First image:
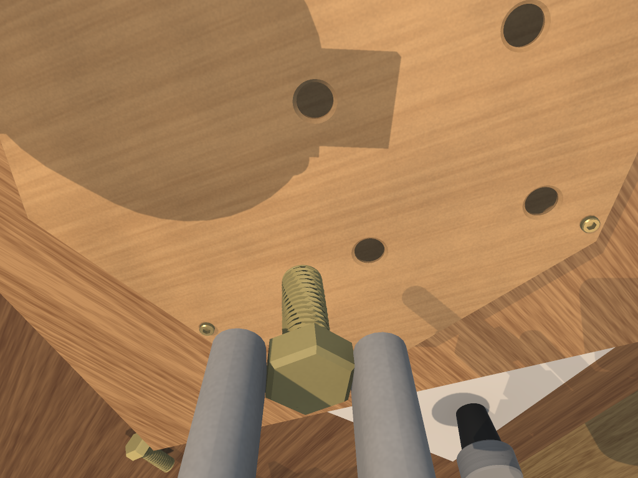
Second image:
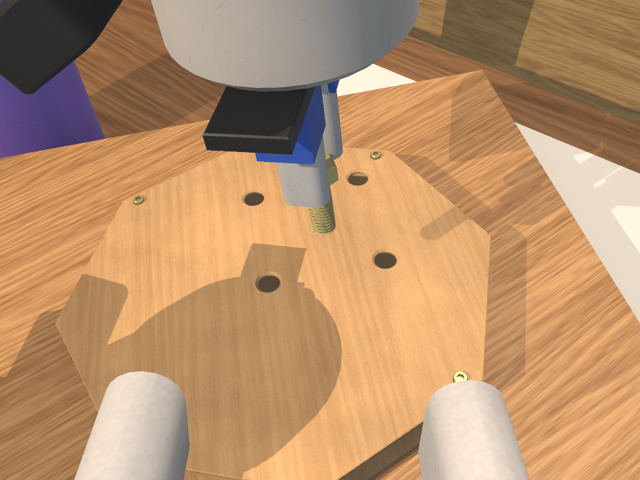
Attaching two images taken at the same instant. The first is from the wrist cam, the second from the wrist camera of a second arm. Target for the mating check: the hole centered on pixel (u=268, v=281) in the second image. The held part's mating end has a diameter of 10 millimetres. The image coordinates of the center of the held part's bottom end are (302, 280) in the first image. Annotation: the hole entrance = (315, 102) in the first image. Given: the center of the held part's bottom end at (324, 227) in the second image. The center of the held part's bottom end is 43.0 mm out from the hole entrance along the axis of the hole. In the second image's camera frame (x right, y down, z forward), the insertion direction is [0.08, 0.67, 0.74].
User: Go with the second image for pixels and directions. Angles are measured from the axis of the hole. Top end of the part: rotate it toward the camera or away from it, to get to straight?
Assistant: Toward
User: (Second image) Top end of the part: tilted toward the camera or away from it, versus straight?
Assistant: Away
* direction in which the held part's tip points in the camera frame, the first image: [-0.08, -0.51, 0.86]
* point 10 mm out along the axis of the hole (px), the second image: (265, 268)
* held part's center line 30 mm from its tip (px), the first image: (309, 376)
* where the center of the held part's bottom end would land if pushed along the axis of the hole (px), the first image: (305, 195)
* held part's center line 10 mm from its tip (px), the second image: (321, 208)
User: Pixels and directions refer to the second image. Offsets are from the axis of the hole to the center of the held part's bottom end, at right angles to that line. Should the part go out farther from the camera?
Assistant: Yes
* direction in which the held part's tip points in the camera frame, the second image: [0.12, 0.72, 0.68]
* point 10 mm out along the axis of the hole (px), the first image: (314, 113)
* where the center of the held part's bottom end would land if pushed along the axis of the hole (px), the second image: (331, 291)
